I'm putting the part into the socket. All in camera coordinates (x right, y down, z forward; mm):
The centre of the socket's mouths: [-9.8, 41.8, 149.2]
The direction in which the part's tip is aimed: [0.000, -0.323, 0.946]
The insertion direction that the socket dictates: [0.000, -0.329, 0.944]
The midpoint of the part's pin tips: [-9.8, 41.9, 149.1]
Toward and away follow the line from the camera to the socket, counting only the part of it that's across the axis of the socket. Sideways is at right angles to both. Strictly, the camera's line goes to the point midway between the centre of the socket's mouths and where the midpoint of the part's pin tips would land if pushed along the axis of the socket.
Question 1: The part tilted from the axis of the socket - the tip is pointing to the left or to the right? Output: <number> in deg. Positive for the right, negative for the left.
0.0
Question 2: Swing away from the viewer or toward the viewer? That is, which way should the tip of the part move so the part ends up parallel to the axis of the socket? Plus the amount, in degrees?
0.4° toward
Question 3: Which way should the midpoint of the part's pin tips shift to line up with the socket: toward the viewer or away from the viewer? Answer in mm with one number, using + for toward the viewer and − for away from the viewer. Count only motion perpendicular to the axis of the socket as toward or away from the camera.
0
